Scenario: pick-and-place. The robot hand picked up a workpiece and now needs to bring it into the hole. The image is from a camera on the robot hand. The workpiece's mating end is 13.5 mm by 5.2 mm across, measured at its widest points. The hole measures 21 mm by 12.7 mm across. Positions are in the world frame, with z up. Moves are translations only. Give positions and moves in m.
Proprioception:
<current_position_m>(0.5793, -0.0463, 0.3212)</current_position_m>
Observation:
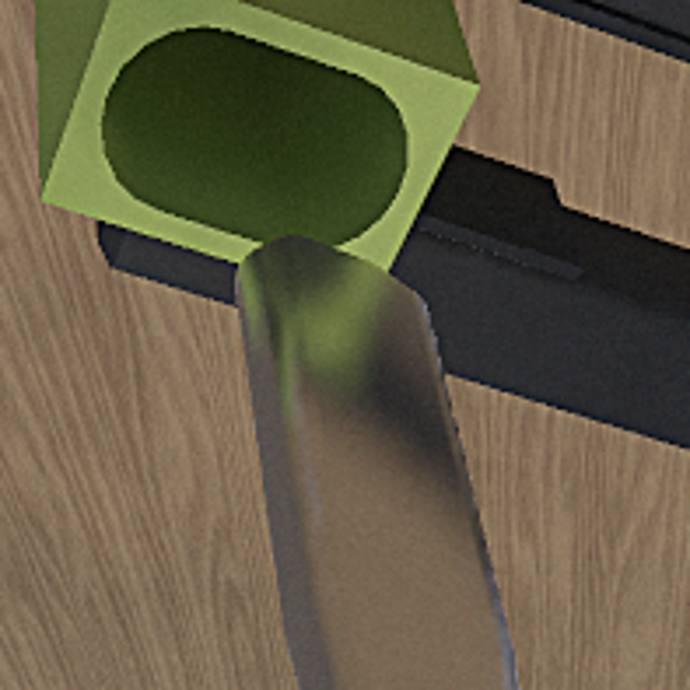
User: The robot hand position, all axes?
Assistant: (0.5793, -0.0463, 0.3212)
